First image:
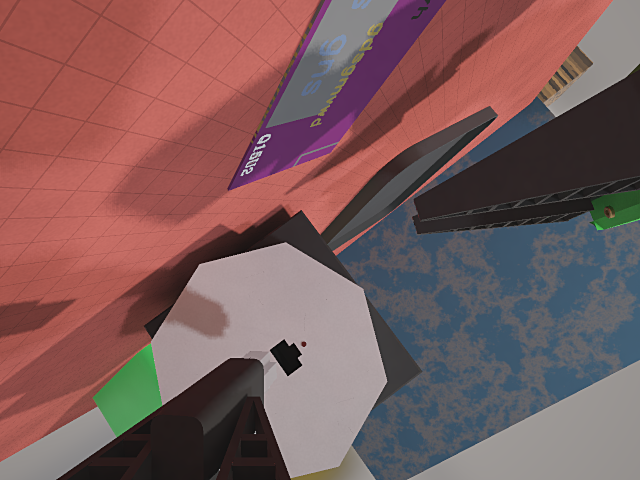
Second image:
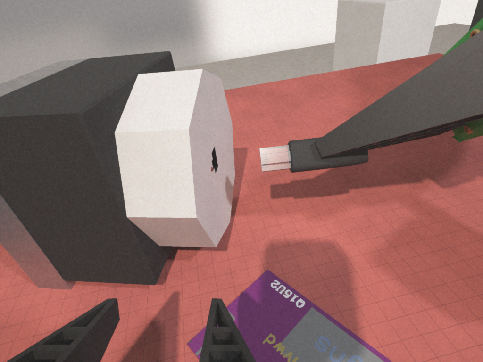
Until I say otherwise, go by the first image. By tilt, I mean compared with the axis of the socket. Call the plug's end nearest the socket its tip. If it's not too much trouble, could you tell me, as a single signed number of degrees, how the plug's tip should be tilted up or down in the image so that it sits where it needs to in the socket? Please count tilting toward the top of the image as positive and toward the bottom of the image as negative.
-6°
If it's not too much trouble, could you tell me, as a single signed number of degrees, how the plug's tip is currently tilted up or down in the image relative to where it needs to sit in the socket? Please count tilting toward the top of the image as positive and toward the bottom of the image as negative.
+6°
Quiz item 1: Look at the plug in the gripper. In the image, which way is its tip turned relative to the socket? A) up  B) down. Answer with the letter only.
A
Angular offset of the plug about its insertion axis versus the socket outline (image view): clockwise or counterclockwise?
clockwise
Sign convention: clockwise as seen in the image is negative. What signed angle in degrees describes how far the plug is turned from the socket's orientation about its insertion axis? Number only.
-37
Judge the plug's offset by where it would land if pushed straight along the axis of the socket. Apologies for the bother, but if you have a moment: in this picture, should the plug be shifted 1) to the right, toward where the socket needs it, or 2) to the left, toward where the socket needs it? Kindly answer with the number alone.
1
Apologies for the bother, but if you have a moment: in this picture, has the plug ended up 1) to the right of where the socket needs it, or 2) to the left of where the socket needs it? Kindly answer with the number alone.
2
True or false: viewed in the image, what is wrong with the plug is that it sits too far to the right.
False
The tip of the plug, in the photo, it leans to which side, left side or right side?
right
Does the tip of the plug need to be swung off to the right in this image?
No.
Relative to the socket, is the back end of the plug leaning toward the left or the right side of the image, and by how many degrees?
Toward the left side, 6 degrees
